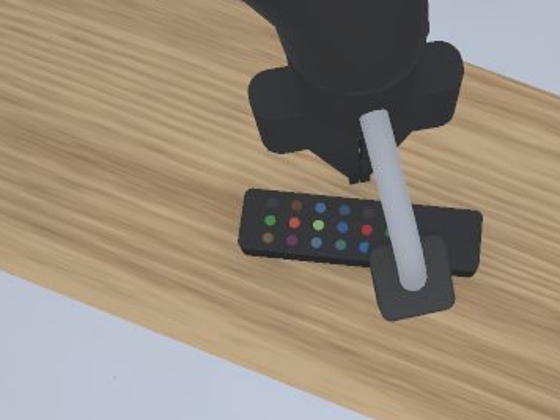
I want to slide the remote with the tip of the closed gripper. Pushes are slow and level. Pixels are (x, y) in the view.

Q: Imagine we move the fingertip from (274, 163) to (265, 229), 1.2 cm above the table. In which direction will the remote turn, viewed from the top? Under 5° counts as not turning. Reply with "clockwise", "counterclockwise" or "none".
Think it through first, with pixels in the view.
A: In the view, it goes mostly down.
The center of mass is at (360, 233).
The push's line passes left of the center of mass.
Pushing down, left of the center of mass, turns it counterclockwise.
Answer: counterclockwise
